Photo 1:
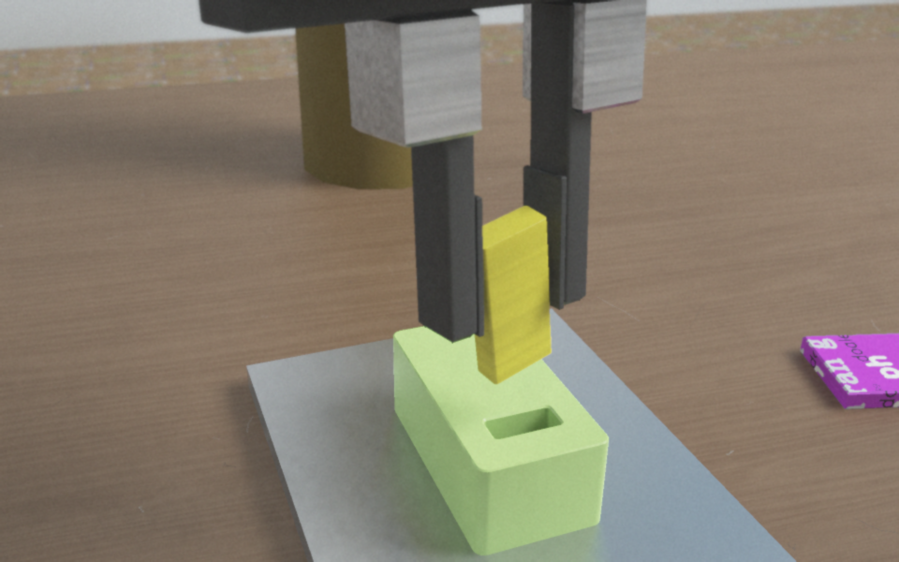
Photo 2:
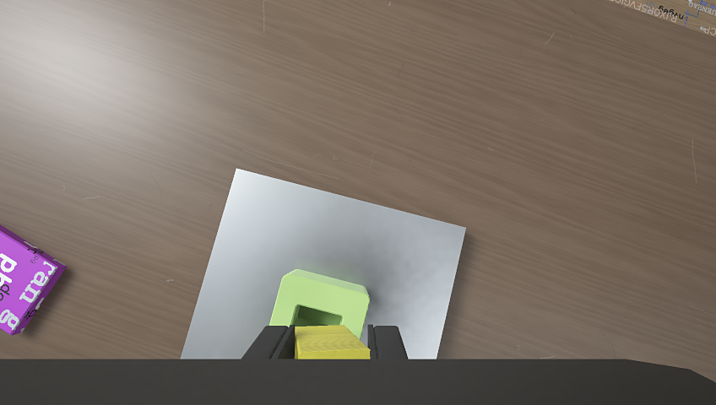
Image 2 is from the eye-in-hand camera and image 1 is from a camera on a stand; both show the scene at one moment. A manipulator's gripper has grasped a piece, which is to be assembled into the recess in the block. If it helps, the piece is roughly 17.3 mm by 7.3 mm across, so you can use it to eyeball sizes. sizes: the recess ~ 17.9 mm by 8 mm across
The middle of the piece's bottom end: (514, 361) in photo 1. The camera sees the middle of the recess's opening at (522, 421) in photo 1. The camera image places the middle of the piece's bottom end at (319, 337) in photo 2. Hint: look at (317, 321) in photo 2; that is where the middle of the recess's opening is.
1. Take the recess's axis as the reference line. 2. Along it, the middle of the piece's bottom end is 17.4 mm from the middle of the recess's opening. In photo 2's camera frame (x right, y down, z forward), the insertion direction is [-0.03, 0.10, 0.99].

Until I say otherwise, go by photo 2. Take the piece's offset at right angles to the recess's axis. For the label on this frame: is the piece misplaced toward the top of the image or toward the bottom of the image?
Bottom
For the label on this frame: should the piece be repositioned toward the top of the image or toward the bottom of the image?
Top
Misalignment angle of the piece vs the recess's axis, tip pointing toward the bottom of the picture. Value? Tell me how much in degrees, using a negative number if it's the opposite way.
3
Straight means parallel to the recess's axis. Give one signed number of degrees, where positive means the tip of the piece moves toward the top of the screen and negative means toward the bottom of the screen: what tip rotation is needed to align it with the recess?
3
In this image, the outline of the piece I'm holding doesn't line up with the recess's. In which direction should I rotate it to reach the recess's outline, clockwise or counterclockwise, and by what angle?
Clockwise, 14°.
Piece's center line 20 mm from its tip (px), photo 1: (510, 293)
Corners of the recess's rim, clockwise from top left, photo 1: (482, 420), (548, 405), (563, 423), (495, 438)
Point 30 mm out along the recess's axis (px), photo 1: (528, 315)
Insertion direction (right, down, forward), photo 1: [-0.01, 0.89, 0.46]
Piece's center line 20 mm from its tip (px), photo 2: (326, 350)
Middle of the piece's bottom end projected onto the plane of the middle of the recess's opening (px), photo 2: (322, 325)
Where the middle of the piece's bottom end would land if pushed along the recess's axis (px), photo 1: (511, 421)
